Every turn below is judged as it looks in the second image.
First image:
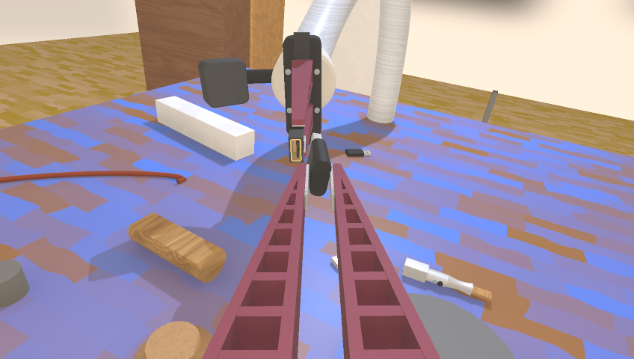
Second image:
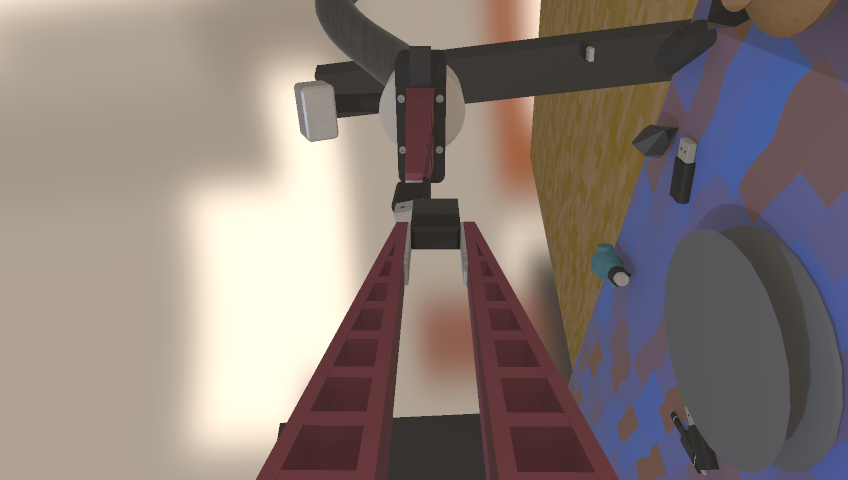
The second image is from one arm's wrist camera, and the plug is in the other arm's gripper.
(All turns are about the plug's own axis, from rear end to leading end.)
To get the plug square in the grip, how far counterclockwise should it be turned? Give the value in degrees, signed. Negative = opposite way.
-11.9
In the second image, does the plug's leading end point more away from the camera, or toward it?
toward
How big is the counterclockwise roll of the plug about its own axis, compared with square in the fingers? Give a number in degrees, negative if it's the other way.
11.9
